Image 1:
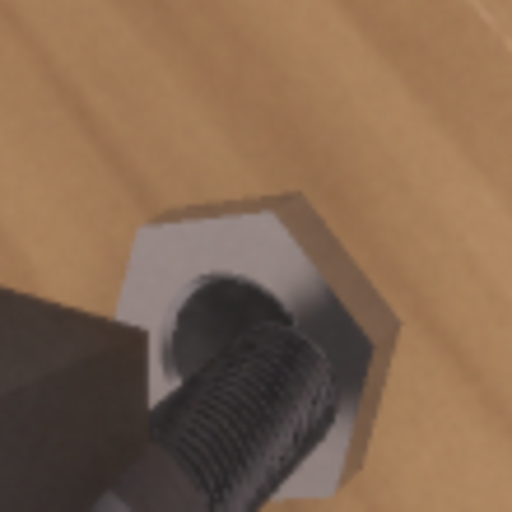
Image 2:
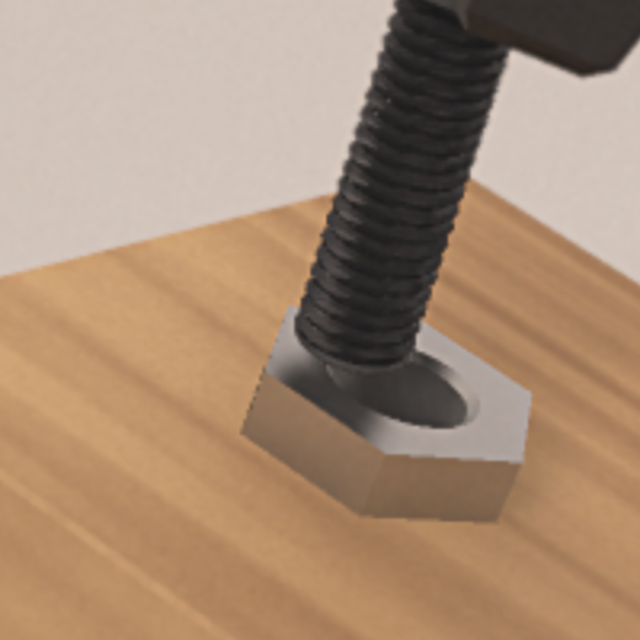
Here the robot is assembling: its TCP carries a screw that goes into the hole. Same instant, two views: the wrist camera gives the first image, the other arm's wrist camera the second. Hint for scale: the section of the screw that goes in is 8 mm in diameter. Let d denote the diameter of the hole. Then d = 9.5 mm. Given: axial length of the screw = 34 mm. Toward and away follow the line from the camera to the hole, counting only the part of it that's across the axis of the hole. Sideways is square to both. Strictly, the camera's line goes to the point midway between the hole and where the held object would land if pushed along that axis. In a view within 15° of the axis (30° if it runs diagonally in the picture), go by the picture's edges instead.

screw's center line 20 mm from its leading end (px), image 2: (437, 74)
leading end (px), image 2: (351, 344)
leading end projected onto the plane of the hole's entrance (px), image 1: (292, 377)
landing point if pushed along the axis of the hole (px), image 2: (342, 366)
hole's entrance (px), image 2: (403, 382)
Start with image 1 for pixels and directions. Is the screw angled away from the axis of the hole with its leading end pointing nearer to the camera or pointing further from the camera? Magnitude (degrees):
further, 4 deg
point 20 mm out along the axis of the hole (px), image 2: (509, 118)
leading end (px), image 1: (281, 386)
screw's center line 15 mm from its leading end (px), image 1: (194, 469)
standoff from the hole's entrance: 2 mm
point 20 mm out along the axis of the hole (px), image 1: (86, 472)
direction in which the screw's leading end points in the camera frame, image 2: [-0.33, 0.85, 0.40]
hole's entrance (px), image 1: (233, 358)
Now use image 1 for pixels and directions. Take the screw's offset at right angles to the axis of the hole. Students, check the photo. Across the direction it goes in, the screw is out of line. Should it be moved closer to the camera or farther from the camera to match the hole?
Farther
